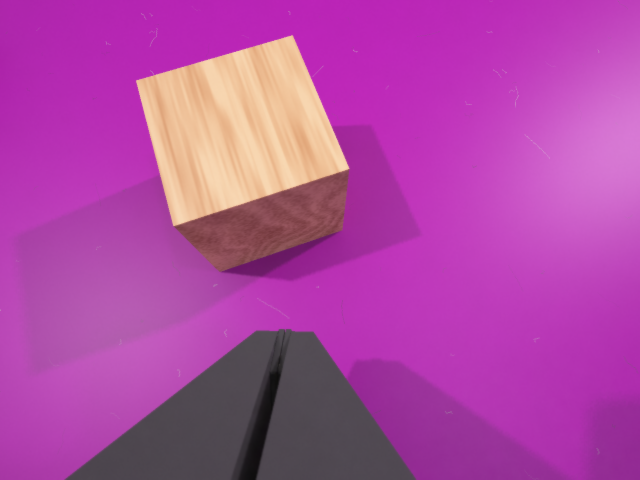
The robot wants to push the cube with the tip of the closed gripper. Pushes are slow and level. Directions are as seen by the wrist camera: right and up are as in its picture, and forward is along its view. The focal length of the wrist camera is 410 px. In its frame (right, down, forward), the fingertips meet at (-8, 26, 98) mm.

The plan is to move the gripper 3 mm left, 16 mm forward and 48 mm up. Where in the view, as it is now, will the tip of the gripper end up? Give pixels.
(278, 162)

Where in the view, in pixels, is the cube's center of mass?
(252, 165)

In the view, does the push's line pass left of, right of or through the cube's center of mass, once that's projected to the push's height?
Right of it

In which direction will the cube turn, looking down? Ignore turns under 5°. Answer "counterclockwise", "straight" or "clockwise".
counterclockwise

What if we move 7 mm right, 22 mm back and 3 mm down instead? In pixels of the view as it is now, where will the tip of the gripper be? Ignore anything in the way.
(315, 396)

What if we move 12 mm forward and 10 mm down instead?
(289, 372)

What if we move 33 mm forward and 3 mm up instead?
(294, 312)

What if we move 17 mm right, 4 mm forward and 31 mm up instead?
(355, 219)

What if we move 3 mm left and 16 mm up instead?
(271, 280)

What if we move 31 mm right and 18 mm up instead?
(416, 275)
